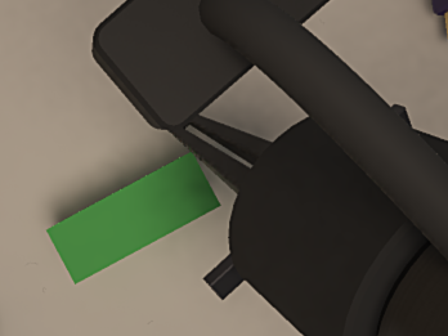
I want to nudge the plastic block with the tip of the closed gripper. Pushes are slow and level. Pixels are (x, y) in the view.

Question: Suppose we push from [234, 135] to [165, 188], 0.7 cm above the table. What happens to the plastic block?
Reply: It slides along with almost no turn.

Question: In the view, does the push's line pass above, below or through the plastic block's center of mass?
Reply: Through it

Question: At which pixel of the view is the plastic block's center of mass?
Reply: [132, 216]

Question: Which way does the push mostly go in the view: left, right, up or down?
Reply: left
